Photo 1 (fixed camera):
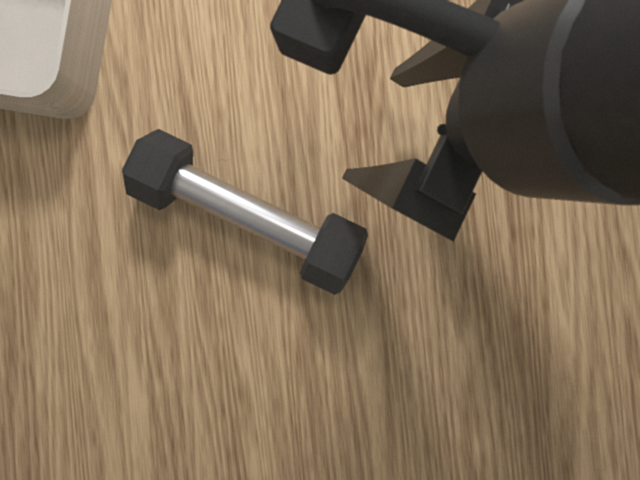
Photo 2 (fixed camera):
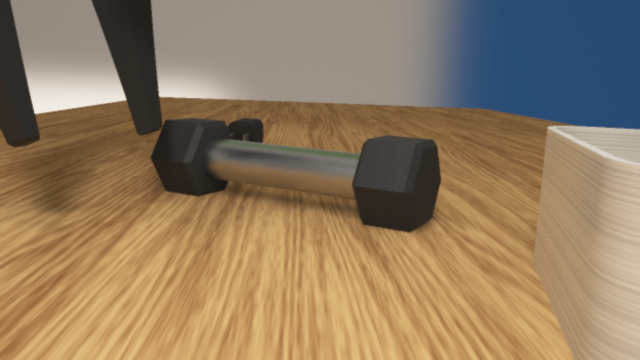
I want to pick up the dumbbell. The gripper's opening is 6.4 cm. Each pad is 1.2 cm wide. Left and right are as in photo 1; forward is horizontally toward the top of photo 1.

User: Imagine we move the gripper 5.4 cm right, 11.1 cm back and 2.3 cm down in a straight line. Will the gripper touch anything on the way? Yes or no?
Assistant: No
